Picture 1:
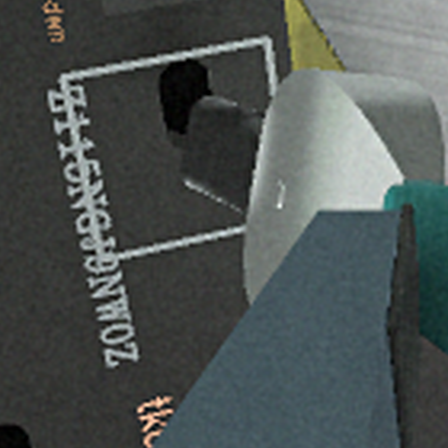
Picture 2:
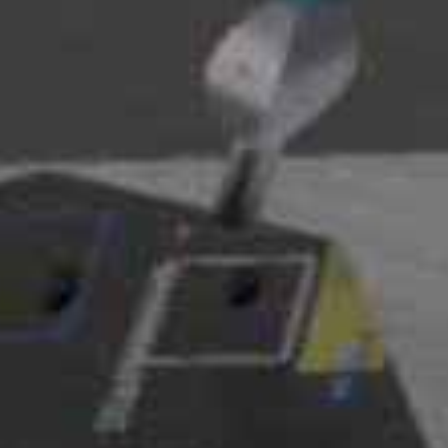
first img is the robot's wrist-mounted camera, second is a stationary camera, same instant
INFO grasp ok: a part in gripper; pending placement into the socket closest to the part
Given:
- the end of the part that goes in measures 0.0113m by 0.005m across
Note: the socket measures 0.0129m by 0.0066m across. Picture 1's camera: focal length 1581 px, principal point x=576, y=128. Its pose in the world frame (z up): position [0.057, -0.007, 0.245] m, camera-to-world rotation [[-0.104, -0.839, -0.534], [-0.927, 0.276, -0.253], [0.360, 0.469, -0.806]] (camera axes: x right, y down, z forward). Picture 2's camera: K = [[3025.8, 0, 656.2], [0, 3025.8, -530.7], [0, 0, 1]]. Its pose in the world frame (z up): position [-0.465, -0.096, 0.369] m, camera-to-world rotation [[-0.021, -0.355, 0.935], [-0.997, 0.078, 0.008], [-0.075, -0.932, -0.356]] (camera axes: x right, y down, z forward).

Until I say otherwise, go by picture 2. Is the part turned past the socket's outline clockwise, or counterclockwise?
clockwise

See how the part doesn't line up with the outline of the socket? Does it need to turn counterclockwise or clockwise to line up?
counterclockwise

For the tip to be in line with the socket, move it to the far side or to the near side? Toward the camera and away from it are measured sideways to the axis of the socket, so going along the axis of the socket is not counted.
near side

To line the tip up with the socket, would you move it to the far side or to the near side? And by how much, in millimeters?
near side, 2 mm

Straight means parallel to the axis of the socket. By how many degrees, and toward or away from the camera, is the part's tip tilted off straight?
3 degrees, toward the camera.

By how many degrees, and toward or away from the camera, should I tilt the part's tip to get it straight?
3 degrees, away from the camera.
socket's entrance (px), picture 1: x=189, y=106
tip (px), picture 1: x=203, y=141
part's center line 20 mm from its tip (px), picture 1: x=296, y=183
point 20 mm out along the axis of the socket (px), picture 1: x=217, y=186
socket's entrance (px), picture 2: x=242, y=285
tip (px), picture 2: x=235, y=217
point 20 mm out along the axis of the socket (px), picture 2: x=227, y=183
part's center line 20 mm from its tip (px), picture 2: x=269, y=111
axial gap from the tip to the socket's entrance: 12 mm
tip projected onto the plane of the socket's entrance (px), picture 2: x=244, y=279
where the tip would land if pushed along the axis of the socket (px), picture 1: x=186, y=94
